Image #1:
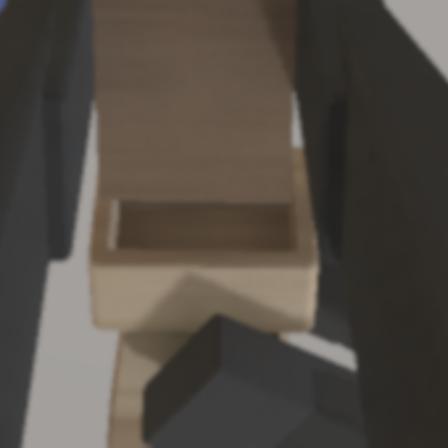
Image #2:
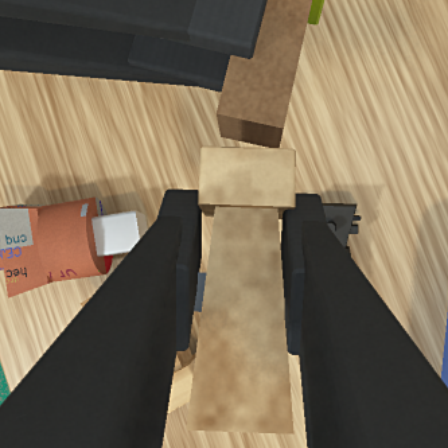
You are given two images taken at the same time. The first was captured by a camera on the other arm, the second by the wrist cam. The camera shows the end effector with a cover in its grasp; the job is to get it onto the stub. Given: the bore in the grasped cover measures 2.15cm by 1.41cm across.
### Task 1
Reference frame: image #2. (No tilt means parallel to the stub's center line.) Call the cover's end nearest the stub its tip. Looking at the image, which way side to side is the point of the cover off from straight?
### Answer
Left

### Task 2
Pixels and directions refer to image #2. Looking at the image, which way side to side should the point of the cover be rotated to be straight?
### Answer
Right

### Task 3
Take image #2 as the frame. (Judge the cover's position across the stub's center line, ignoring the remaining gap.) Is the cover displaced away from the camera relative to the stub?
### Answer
No

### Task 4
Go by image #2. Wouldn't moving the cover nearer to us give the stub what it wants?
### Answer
No

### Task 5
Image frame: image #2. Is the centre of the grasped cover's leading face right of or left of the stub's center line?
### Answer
right

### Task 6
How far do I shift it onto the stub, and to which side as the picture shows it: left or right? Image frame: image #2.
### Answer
0.9 mm to the left

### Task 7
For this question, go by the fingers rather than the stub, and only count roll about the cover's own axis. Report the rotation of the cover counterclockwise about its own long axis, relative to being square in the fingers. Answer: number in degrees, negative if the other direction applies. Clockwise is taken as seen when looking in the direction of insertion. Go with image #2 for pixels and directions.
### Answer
0
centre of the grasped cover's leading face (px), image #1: (203, 201)
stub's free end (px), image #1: (195, 164)
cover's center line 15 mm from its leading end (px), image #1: (203, 286)
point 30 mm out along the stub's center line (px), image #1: (195, 370)
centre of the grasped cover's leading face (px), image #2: (247, 159)
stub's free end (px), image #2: (249, 133)
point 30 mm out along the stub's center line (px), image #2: (217, 272)
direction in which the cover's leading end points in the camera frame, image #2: [0.03, -0.97, 0.24]
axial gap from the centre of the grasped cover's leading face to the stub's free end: 5.8 mm
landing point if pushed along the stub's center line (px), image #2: (254, 133)
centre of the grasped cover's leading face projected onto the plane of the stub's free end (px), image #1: (203, 159)

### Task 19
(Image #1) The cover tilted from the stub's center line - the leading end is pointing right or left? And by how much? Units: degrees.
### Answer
0 deg

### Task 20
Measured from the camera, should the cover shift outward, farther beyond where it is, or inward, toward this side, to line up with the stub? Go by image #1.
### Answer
Inward
